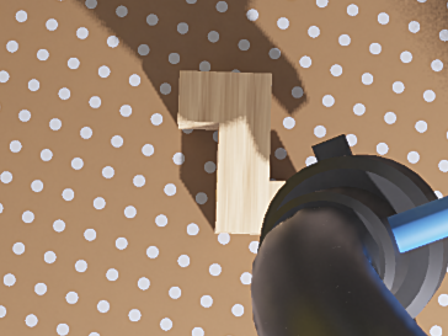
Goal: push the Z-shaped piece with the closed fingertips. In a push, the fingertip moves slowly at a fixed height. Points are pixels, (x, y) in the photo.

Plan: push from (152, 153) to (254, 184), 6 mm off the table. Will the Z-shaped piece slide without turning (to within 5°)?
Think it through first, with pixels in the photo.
In the photo, it goes mostly right.
The center of mass is at (242, 154).
The push's line passes below the center of mass.
Pushing right, below the center of mass, turns it counterclockwise.
Answer: No.
